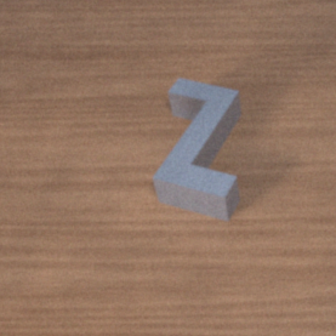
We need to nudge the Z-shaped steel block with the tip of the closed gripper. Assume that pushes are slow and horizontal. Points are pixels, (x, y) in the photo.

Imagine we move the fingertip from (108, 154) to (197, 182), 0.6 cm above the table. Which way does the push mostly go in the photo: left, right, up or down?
right

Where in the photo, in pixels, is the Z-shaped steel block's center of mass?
(201, 143)

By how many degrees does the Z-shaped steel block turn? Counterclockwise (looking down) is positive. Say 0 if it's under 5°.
26
